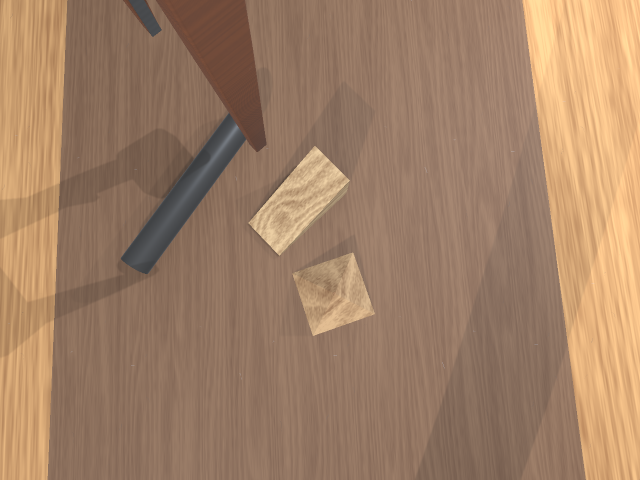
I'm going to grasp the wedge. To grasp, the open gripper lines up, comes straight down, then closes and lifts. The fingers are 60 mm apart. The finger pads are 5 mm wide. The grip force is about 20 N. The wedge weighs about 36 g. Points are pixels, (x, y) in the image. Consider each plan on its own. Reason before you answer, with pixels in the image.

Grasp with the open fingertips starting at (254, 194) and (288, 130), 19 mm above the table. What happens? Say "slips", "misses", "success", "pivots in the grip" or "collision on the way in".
Way in: clear.
Between the pads: nothing. They close 13 mm to the side of it.
Answer: misses

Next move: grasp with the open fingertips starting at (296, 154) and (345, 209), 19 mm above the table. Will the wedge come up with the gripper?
Way in: clear.
The fingers overlap it by 15 mm from their tips.
Width at the pads: 37 mm
Once gripped, the pads press on it head-on.
Weight: about 36 g
Center of mass: (306, 195), 15 mm horizontally from the middle of where it's gripped
The pads can hold that.
Answer: Yes
